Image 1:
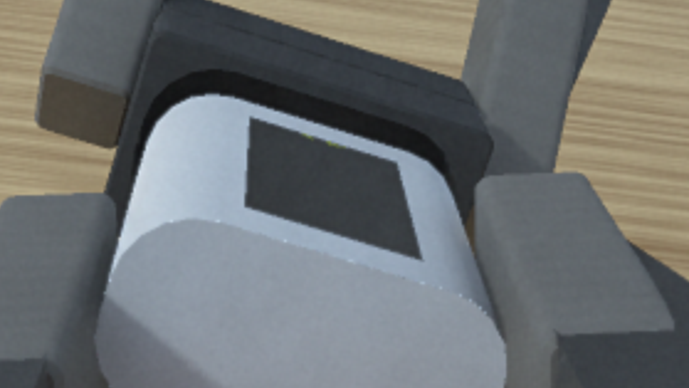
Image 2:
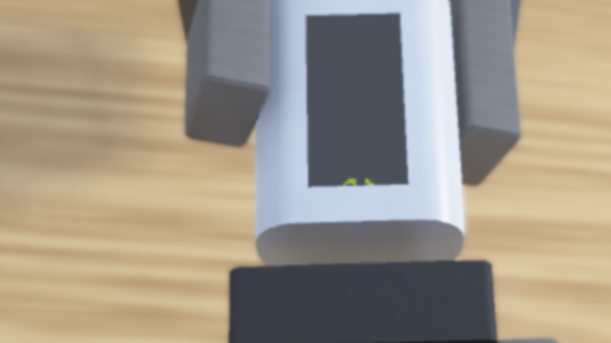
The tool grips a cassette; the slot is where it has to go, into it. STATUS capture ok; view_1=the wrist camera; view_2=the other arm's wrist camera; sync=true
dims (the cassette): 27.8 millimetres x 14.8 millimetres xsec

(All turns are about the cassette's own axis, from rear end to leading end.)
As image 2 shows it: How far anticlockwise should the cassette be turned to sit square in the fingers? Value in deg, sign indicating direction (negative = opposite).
-20.2
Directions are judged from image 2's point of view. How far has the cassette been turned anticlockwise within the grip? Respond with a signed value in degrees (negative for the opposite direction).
+20.2
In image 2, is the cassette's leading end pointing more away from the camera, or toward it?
toward
